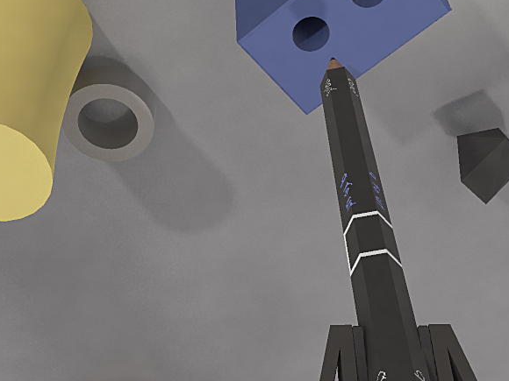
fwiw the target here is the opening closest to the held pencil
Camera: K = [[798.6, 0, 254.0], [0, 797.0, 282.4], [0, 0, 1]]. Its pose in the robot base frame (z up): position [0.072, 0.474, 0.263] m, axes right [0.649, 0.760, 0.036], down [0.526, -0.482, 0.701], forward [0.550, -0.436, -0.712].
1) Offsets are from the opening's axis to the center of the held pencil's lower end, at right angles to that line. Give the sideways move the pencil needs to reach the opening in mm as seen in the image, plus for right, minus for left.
-4.3 mm
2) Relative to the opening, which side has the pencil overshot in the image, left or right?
Right
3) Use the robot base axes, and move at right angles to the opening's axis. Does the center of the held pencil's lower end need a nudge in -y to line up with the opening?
Yes
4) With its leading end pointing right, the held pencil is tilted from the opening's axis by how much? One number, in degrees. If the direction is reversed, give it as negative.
0
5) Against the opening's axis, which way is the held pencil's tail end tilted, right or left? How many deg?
0 degrees
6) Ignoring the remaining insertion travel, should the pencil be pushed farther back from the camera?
No.
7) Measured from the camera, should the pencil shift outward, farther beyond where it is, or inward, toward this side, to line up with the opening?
Inward
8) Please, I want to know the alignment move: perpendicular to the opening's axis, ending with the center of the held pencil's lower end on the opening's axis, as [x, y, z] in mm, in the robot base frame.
[-5.5, -2.0, 0.0]
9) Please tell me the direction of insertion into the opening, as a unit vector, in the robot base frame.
[0.00, 0.00, -1.00]
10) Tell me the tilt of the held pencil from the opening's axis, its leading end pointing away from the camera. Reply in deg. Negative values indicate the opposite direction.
+7
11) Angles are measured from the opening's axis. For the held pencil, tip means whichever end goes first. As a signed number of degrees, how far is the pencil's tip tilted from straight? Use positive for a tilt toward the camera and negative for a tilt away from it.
-7°
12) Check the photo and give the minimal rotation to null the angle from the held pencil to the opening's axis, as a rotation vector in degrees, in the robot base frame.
[3, 6, 0]
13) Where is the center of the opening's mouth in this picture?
x=310, y=34
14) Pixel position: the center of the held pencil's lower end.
x=332, y=58
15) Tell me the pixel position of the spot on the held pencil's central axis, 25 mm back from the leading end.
x=341, y=101
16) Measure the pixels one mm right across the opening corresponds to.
3.8
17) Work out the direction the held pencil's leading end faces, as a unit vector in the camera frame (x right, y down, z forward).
[0.00, -0.62, 0.79]
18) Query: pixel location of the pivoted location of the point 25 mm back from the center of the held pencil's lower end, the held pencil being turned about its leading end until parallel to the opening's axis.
x=343, y=111
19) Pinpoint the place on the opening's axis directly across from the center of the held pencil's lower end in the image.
x=313, y=48
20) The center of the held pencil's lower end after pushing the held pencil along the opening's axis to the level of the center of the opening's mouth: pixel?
x=329, y=44
